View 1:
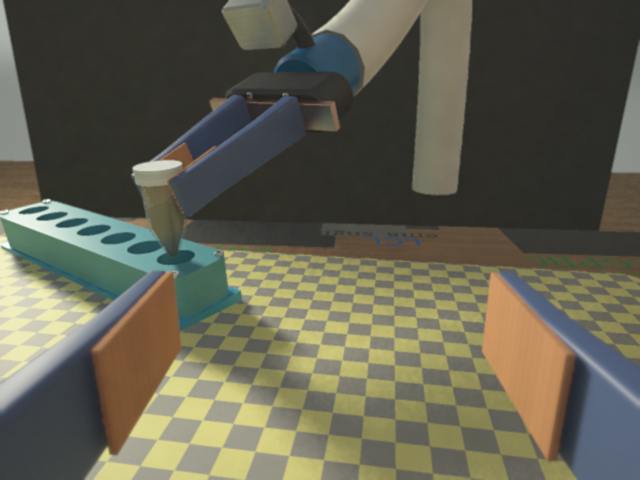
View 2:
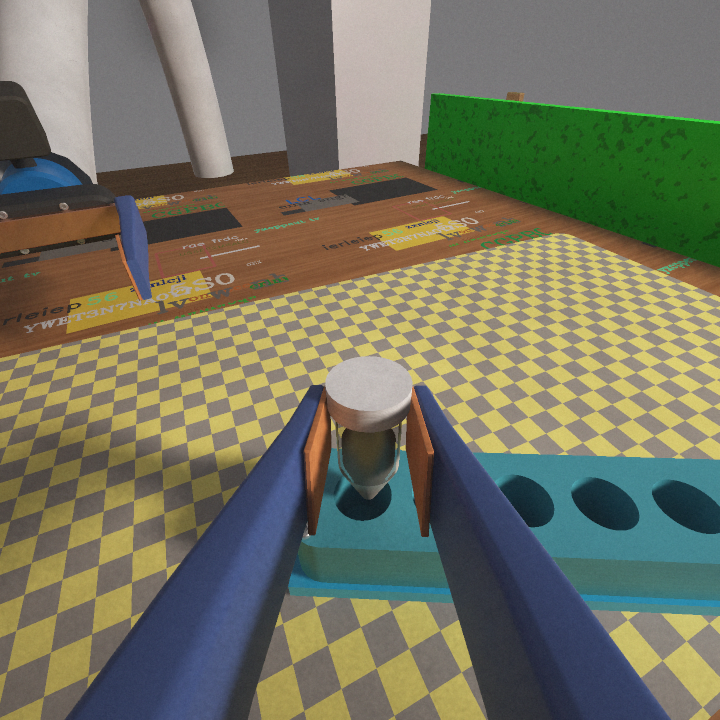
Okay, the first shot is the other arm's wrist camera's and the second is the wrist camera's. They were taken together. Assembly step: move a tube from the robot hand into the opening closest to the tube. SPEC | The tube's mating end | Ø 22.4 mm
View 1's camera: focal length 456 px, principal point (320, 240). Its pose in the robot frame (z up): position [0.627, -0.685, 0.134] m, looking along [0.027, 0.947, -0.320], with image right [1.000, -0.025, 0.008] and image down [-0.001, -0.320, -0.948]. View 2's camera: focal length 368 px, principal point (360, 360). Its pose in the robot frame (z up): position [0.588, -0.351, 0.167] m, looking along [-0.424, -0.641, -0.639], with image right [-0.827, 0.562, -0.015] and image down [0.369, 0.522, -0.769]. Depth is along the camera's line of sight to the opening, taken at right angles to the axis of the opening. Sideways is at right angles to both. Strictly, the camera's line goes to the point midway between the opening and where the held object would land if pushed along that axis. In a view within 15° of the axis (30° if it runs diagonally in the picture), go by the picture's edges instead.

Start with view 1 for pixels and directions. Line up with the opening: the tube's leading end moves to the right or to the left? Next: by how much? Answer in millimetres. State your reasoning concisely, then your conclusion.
Leading end at (173, 256), opening at (176, 257)
Gap along the axis ≈ 0.1 mm
Pushed straight in, it lands at (173, 256)
Its miss has a component of 2.3 px to the left
Scale that way ≈ 1.68 px/mm
Offset = 2.3 / 1.68 = 1.4 mm
=> right, 1.4 mm

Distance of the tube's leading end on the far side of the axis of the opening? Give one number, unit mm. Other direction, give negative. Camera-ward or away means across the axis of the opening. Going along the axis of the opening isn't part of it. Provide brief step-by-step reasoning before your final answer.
View 1: leading end at (173, 256), opening at (176, 257)
View 2: leading end at (368, 493), opening at (362, 493)
Let g be the gap along the axis, d the offset away from view 1's camera, and s the offset to the right in view 1
s ≈ -1.4 mm
In view 1 it looks 0.8 mm out along the axis: 0.92 g + 0.38 d = 0.8
In view 2 it looks 2.3 mm across the axis (right is positive): 0.79 d - 0.61 s = 2.3
Solving: g = 0.1 mm, d = 1.8 mm
=> 1.8

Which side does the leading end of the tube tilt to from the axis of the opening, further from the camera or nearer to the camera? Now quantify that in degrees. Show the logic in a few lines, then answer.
If it were straight, the tube would be seen about 68° from end-on
It's seen about 68° from end-on
Its tail end leans 68 - 68 = 0°
=> 0°

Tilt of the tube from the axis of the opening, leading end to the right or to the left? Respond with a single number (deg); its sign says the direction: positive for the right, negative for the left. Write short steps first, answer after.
Leading end at (173, 256)
50 mm back along its center line: (159, 178)
If it were straight, that would be at (159, 178)
The difference has a component of 0.0 px to the right
At about 1.8 px/mm, that's 0.0 / 1.8 = 0.0 mm
Its tail end leans asin(0.0 / 50) = 0° that way
=> 0

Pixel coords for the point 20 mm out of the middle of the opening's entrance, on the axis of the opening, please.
(170, 227)

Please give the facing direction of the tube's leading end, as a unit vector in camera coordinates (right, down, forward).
[0.04, 0.92, 0.38]

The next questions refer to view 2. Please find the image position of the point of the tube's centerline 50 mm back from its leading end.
(368, 399)

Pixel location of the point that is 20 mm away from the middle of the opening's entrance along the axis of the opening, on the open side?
(362, 460)

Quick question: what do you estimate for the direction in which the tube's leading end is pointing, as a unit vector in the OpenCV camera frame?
[0.01, 0.82, 0.58]

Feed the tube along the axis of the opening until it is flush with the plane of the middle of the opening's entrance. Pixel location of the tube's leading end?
(368, 493)
